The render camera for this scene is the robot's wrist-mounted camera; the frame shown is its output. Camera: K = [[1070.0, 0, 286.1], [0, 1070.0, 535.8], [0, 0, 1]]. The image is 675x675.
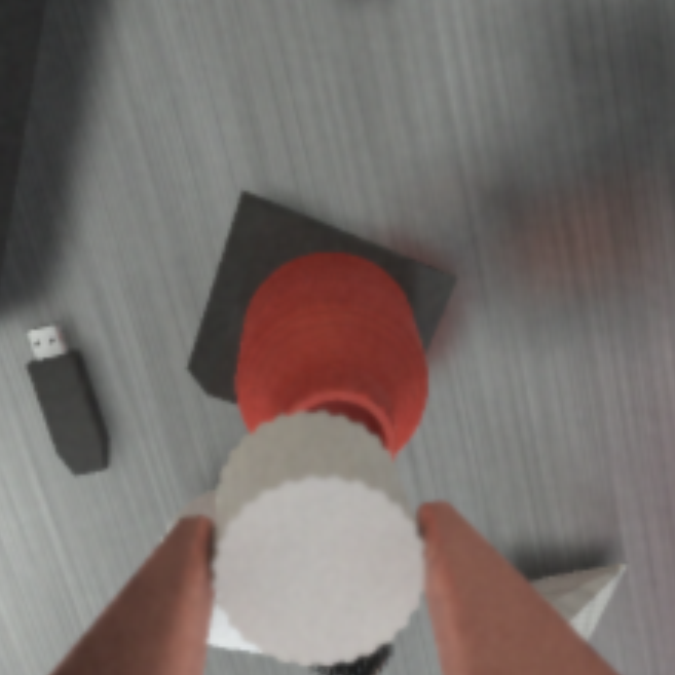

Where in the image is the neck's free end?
(336, 446)

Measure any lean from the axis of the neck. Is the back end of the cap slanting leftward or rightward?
It slants rightward.

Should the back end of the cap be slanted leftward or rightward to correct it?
It should be slanted leftward.

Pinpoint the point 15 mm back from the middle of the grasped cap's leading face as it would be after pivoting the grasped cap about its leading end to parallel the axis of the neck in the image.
(309, 551)

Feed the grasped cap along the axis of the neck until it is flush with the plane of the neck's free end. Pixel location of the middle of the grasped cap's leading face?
(308, 431)

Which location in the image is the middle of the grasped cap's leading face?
(309, 498)

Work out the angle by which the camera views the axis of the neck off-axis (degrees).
24

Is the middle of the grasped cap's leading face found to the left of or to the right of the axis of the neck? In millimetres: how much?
4 mm left

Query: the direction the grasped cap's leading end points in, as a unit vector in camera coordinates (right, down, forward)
[-0.04, -0.43, 0.90]

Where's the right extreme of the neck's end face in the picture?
(397, 443)

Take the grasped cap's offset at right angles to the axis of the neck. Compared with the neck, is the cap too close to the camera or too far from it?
Too close

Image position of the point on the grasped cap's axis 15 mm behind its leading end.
(315, 545)

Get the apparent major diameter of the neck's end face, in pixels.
122

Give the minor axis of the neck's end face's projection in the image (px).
111

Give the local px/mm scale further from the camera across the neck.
5.7

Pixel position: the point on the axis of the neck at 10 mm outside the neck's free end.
(338, 473)

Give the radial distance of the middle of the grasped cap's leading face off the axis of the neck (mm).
5
